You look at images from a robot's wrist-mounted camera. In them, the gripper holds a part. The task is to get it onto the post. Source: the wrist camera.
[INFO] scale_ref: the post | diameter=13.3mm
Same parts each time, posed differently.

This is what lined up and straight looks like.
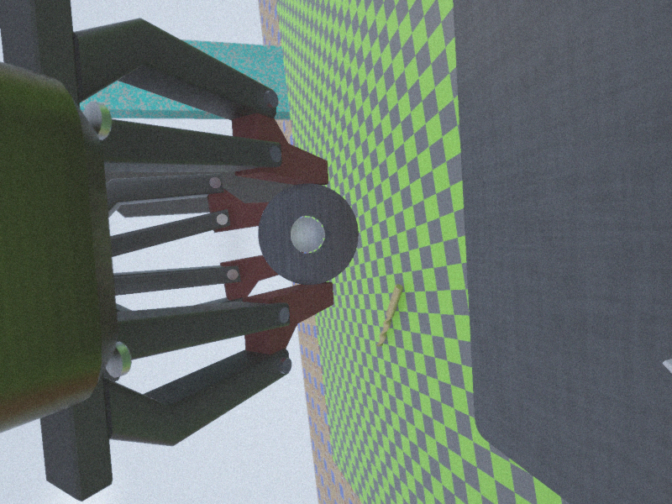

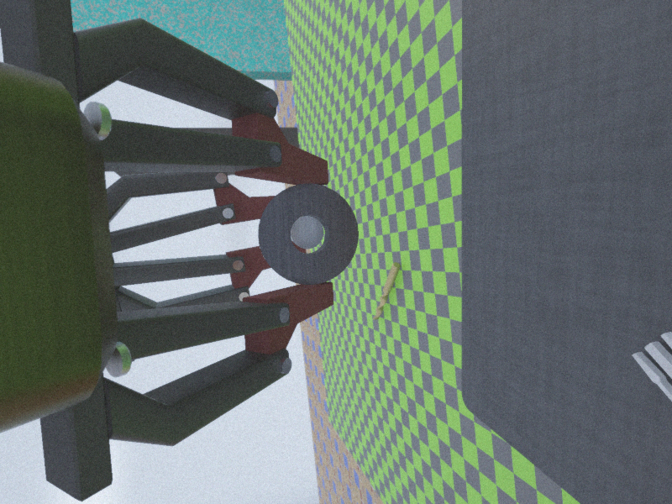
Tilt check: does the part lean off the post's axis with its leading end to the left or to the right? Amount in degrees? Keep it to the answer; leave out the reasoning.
0.2 deg left
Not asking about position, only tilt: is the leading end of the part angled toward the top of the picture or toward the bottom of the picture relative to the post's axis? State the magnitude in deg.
5.5 deg down
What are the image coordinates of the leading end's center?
(306, 234)
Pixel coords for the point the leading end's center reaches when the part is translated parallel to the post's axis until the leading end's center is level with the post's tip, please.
(302, 232)
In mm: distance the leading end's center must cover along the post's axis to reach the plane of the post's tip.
Unclear when looking along the axis: probably 3 to 19 mm. A look from the side would help.

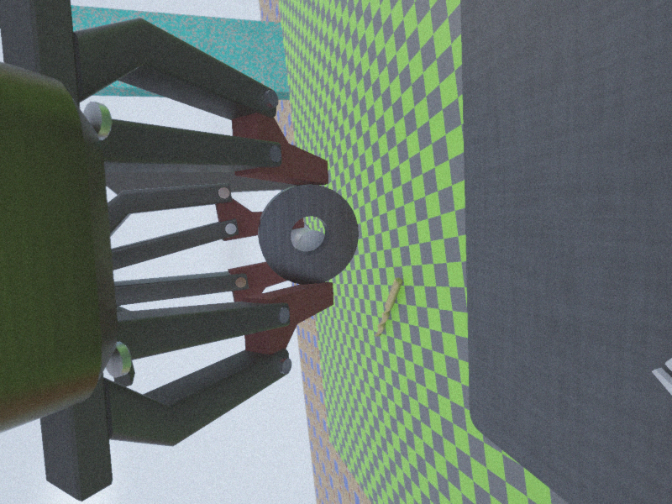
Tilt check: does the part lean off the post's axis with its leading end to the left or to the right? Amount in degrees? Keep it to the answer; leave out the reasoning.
0.7 deg left
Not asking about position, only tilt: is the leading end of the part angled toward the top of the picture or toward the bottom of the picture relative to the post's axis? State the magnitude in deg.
5.2 deg up
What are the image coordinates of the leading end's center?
(306, 233)
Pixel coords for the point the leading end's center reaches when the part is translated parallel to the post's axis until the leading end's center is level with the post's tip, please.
(304, 232)
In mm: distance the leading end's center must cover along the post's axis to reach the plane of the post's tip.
Unclear when looking along the axis: probably 0 to 12 mm. A look from the side would help.

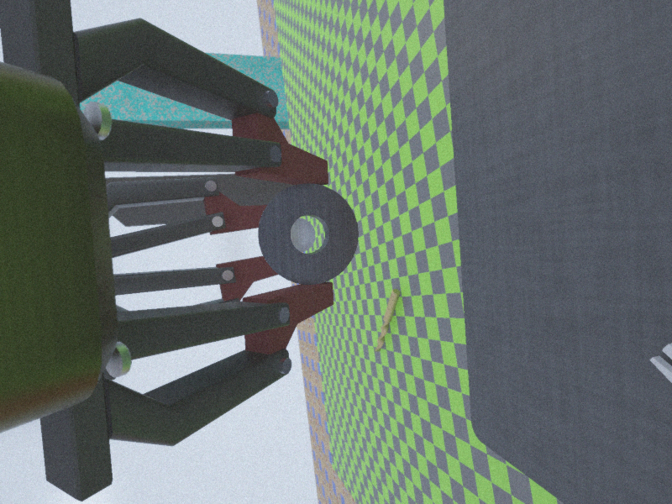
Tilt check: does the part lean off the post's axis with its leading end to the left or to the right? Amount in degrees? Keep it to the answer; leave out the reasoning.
0.1 deg left
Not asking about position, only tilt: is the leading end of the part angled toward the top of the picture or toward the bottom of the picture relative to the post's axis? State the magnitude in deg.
1.3 deg up
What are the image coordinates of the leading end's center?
(306, 234)
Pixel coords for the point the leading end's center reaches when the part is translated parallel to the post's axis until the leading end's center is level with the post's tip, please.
(304, 235)
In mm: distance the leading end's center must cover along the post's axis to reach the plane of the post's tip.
Unclear when looking along the axis: probably 0 to 14 mm. A look from the side would help.

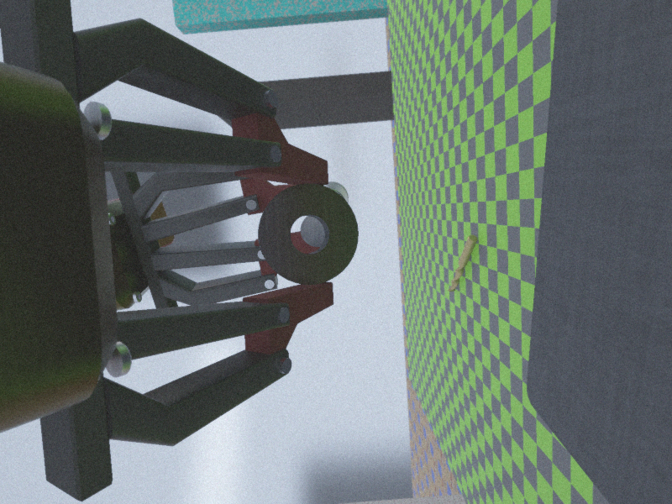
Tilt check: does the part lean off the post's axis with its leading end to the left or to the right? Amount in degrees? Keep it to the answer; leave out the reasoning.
16.2 deg left
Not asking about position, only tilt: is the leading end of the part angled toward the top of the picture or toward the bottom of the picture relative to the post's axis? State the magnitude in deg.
13.0 deg down
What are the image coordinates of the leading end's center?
(306, 234)
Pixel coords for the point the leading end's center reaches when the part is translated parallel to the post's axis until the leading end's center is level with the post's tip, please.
(308, 230)
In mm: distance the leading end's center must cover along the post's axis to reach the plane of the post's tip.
Unclear when looking along the axis: probably 0 to 15 mm. A look from the side would help.
